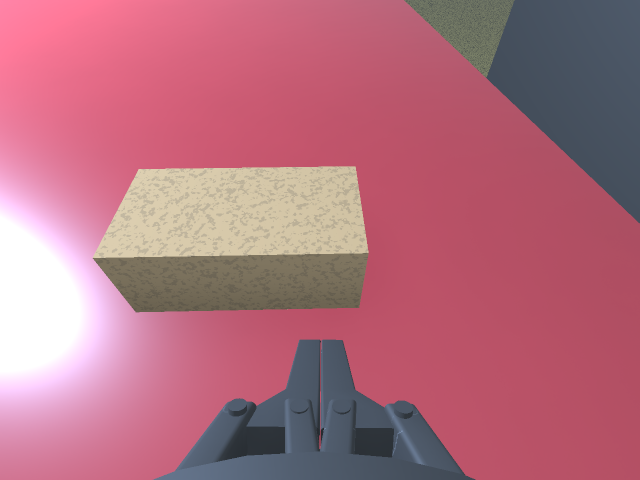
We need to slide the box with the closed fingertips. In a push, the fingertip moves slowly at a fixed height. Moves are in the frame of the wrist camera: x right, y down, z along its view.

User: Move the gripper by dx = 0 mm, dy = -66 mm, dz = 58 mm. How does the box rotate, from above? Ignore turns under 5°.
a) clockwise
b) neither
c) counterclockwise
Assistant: c

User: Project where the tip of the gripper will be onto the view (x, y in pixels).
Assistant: (321, 194)

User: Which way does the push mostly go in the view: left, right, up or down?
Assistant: up

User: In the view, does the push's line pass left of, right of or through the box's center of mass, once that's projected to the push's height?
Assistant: Right of it
